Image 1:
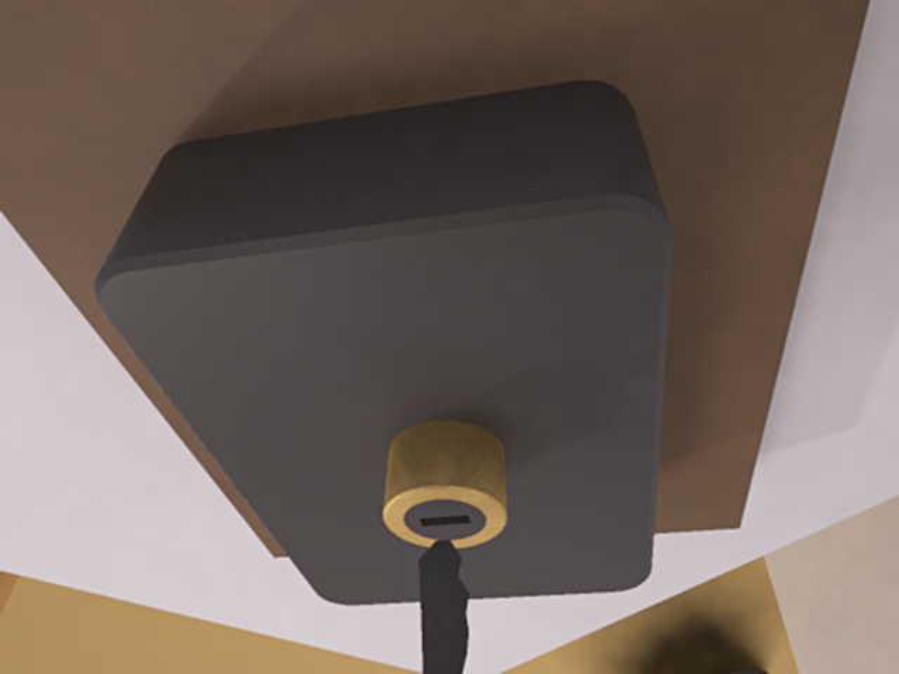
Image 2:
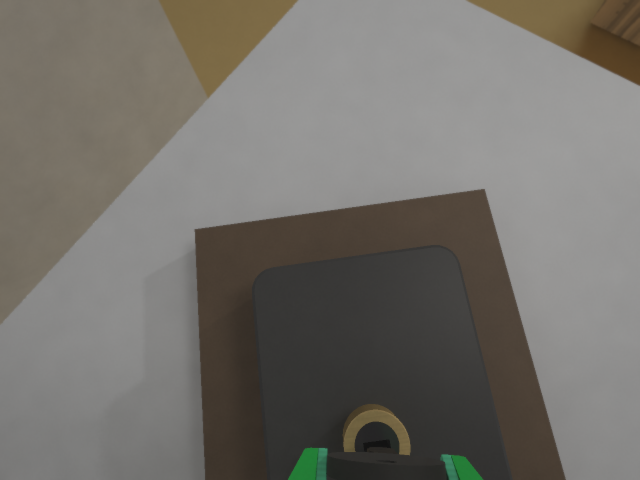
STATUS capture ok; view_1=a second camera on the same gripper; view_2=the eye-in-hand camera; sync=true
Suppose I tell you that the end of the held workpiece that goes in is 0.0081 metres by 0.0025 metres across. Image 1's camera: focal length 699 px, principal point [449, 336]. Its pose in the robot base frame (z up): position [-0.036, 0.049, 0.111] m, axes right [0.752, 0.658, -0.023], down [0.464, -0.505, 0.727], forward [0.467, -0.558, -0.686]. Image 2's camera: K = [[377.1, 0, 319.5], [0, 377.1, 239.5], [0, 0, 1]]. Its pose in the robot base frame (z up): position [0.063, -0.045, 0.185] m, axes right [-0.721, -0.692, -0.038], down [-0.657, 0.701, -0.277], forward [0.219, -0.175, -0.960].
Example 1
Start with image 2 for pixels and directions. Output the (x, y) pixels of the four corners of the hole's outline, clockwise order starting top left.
[363, 442], [389, 439], [391, 449], [364, 452]
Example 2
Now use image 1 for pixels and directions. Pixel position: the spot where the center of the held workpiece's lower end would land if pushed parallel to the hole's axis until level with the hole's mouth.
[443, 518]
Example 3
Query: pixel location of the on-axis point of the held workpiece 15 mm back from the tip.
[448, 640]
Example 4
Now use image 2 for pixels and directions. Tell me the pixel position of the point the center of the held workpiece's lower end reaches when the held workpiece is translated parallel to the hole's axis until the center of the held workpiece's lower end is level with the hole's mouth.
[377, 448]
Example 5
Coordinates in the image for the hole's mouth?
[377, 445]
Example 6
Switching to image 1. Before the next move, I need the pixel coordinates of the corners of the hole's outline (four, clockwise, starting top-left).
[418, 518], [468, 514], [470, 523], [422, 526]
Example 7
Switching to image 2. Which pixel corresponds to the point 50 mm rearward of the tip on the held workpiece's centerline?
[387, 473]
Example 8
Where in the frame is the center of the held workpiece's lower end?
[379, 451]
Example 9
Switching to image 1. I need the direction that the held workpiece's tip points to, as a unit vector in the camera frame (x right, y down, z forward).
[-0.06, -0.82, 0.56]
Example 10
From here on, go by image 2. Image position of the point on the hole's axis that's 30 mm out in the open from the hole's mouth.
[390, 477]
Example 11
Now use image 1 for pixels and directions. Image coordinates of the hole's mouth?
[444, 520]
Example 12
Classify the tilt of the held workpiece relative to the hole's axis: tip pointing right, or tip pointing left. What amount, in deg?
left, 5°
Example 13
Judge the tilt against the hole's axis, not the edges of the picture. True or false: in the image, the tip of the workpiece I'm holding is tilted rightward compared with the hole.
False
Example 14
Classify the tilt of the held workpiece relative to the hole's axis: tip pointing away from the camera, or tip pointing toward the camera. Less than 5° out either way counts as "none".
toward
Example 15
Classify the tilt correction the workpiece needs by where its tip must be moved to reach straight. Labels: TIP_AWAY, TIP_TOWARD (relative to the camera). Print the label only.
TIP_AWAY
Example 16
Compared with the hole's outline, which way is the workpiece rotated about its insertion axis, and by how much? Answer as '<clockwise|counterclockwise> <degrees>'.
clockwise 10
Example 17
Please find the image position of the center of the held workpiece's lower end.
[443, 542]
